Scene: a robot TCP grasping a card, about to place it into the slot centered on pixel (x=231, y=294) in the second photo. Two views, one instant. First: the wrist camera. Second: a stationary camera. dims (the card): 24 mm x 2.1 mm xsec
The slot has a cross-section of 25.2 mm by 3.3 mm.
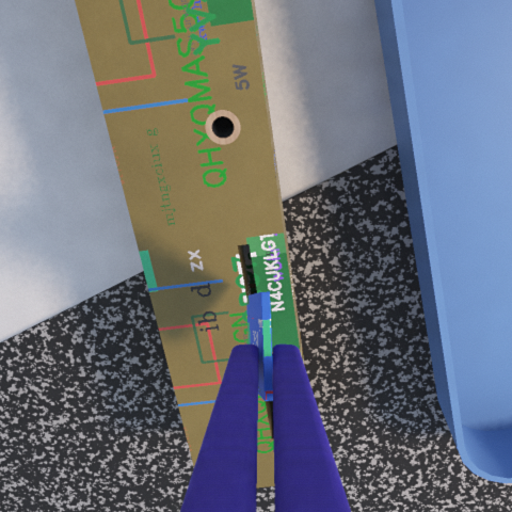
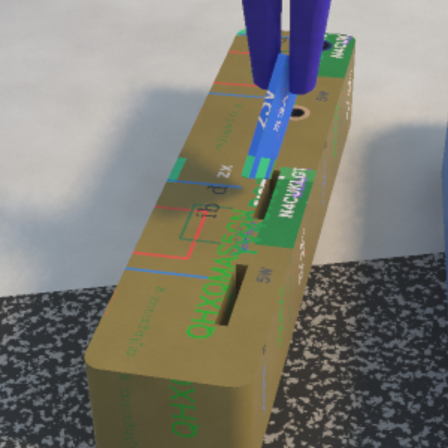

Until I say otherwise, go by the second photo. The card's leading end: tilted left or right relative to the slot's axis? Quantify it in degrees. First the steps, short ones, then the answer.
Leading end at (256, 178)
20 mm back along its center line: (279, 104)
If it were straight, that would be at (256, 110)
The difference has a component of 23.7 px right
At about 3.89 px/mm, that's 23.7 / 3.89 = 6.1 mm
Its rear end leans asin(6.1 / 20) = 18° that way, so its leading end points left
Final answer: 18 deg left
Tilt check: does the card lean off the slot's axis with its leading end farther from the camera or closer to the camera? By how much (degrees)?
28 deg closer
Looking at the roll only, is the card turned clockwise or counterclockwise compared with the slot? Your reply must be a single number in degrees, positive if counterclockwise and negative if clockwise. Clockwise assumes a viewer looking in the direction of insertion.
-8
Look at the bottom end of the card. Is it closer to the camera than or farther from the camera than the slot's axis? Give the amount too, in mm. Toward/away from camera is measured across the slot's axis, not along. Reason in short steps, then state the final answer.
The second photo: leading end at (256, 178), slot at (231, 294)
The first photo: leading end at (251, 339), slot at (271, 408)
Let g be the gap along the axis, d the offset away from the second photo's camera, and s the offset to the right in the second photo
s ≈ 6.5 mm
In the second photo it looks 30.7 mm out along the axis: 0.79 g + 0.61 d - 0.01 s = 30.7
In the first photo it looks -18.5 mm out along the axis: 0.66 g - 0.71 d - 0.25 s = -18.5
Solving: g = 12.0 mm, d = 34.9 mm
Final answer: 34.9 mm farther
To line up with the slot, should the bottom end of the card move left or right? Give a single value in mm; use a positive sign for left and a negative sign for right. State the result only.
6.5
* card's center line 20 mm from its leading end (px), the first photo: (260, 343)
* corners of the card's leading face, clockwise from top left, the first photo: (246, 296), (253, 295), (257, 383), (249, 383)
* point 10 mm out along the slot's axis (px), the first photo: (271, 431)
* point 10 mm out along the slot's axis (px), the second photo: (231, 261)
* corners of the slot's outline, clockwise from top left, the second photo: (235, 263), (248, 265), (227, 326), (214, 324)
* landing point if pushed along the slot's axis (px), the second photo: (256, 215)
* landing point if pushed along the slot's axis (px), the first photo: (252, 316)
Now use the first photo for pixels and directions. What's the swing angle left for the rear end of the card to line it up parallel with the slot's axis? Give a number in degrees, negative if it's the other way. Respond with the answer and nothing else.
7
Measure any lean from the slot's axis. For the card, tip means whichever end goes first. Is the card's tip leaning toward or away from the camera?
It's leaning away from the camera.
